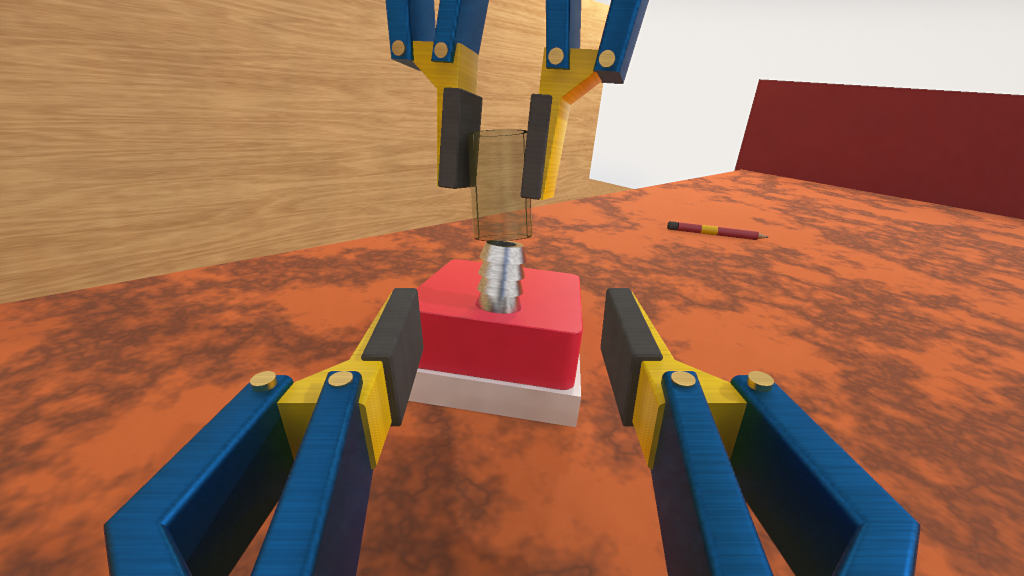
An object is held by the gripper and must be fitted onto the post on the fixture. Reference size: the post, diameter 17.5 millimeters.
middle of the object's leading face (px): (503, 237)
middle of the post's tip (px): (504, 243)
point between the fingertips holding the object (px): (496, 191)
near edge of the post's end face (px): (504, 247)
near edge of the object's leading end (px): (502, 241)
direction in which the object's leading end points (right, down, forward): [0.04, 0.98, 0.22]
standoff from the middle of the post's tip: 2.0 mm
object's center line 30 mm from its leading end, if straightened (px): (511, 151)
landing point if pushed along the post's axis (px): (502, 243)
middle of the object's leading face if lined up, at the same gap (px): (505, 238)
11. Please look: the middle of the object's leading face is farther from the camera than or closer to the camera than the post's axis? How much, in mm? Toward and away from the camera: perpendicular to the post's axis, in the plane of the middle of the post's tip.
farther, 0.5 mm
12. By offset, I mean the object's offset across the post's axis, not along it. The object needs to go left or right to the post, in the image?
Right
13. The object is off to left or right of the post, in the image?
Left
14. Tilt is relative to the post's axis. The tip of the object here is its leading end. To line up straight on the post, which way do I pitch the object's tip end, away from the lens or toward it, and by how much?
Away from the lens, 3°
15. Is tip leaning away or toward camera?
toward
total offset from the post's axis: 1.0 mm
